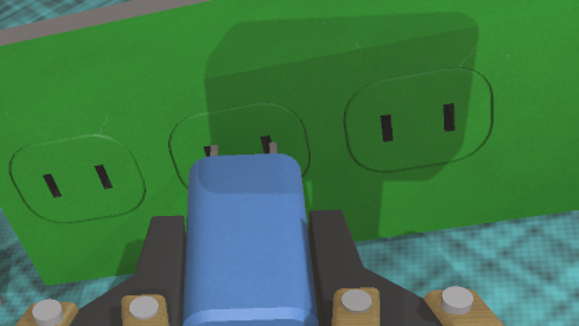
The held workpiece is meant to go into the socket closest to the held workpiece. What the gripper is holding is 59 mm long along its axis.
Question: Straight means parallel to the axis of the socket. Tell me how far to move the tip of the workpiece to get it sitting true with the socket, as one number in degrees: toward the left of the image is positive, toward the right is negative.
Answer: -2°
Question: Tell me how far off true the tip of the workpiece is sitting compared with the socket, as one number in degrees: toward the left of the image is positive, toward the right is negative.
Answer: 2°
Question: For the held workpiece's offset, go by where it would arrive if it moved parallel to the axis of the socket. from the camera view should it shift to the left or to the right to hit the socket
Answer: to the left
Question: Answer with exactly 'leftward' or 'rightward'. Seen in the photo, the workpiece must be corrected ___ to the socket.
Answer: leftward
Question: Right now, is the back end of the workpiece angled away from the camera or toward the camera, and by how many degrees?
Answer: Toward the camera, 2 degrees
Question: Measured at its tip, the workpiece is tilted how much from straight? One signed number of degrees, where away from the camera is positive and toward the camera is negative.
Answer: +2°
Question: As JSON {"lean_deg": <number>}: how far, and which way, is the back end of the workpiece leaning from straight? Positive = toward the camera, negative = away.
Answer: {"lean_deg": 2}
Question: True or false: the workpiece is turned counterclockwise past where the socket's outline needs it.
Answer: False
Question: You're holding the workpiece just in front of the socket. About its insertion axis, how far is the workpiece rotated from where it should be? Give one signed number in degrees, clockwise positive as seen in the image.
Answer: +11°
